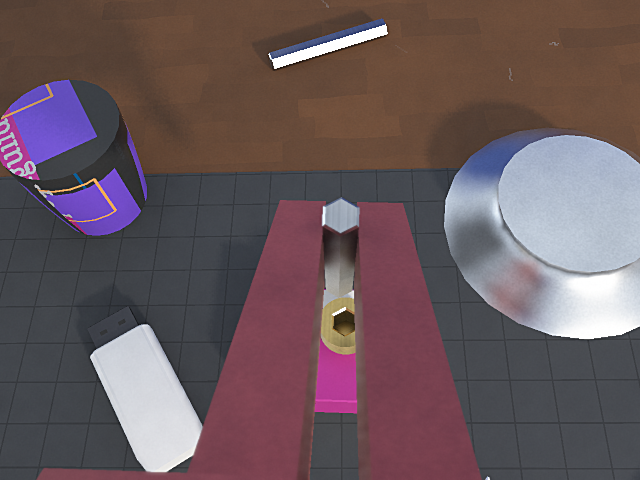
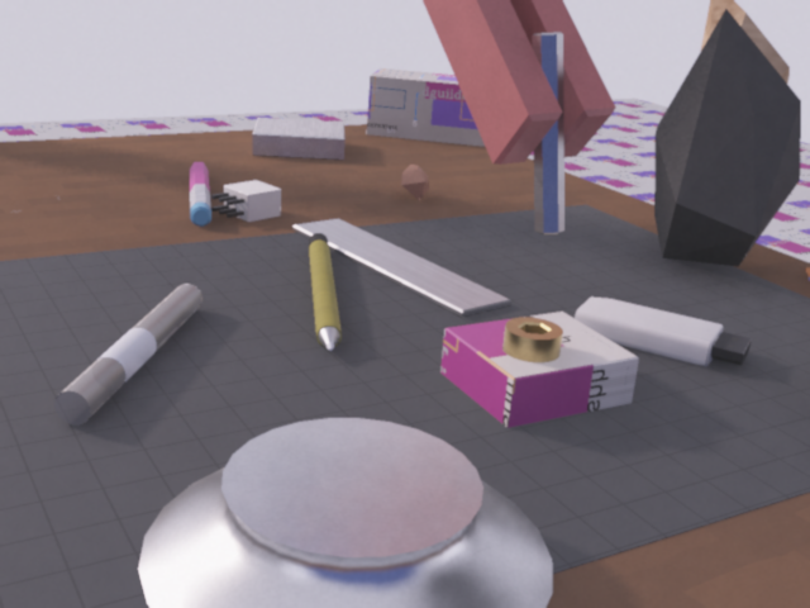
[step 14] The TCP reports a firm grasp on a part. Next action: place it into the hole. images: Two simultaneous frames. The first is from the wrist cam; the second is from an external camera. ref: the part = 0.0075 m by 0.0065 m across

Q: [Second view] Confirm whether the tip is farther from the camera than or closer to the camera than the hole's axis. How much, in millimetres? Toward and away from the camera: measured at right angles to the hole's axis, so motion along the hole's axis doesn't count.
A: 0.4 mm farther

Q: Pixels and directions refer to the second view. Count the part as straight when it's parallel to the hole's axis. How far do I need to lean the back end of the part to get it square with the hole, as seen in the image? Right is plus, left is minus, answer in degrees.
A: 7.7°

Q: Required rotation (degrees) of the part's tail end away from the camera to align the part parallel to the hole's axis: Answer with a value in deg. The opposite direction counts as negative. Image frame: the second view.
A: -6.2

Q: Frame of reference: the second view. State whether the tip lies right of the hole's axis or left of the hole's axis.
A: right

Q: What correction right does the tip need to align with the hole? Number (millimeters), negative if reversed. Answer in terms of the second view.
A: -0.8
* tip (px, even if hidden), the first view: (339, 283)
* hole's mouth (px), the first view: (345, 321)
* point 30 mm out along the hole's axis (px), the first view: (342, 277)
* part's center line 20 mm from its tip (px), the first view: (339, 261)
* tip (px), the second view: (549, 232)
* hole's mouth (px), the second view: (534, 328)
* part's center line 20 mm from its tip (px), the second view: (548, 152)
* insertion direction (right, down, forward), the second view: [-0.07, 0.93, 0.36]
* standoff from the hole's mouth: 26.0 mm
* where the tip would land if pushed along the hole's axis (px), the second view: (537, 327)
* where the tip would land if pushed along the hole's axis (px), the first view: (341, 321)
